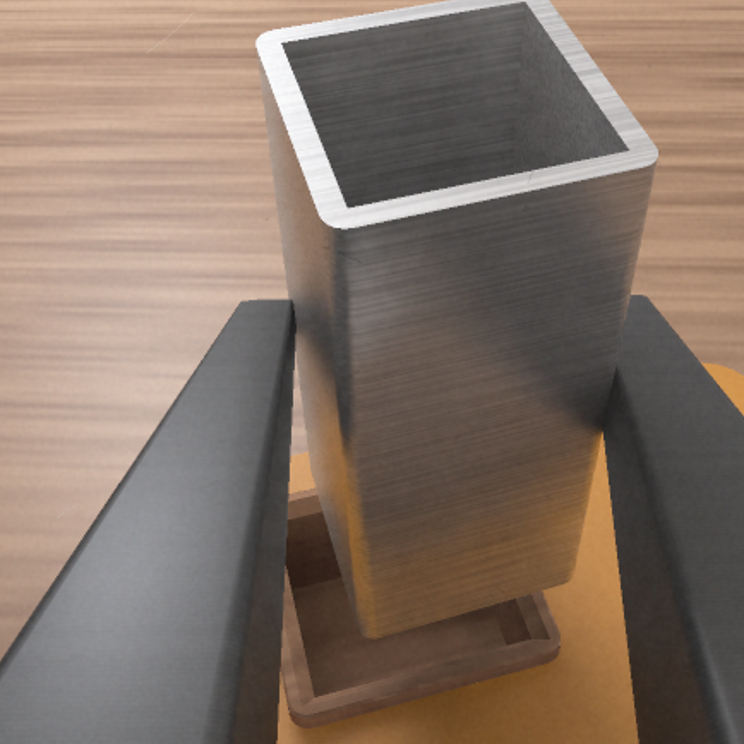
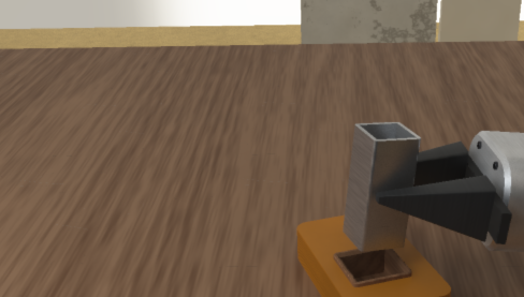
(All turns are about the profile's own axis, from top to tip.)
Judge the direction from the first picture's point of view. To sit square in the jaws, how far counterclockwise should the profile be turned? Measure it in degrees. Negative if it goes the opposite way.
-16

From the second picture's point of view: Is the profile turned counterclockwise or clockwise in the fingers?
Counterclockwise

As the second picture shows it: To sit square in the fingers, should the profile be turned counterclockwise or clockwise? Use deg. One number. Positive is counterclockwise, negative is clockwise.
-16

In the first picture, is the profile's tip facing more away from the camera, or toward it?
Away

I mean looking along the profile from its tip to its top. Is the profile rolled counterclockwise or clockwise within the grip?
Clockwise
